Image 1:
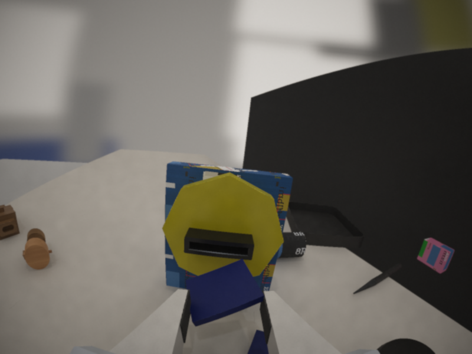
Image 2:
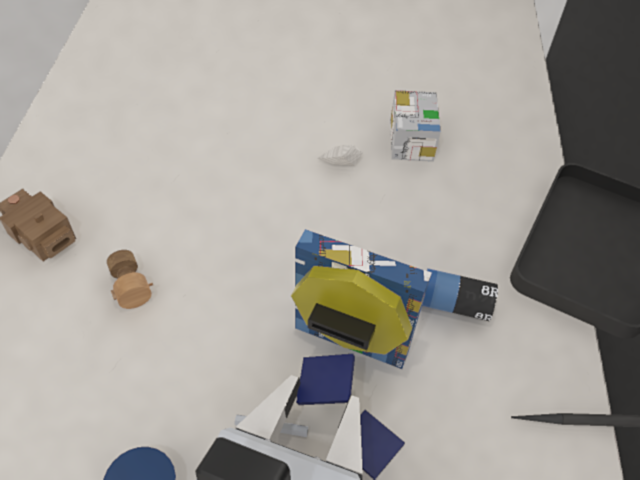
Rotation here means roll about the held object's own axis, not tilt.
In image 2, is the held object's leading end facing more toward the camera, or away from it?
away
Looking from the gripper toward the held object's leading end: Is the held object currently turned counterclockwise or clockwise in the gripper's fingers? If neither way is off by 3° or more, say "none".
counterclockwise
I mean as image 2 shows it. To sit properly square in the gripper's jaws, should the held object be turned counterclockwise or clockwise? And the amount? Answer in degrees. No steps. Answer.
clockwise, 18°
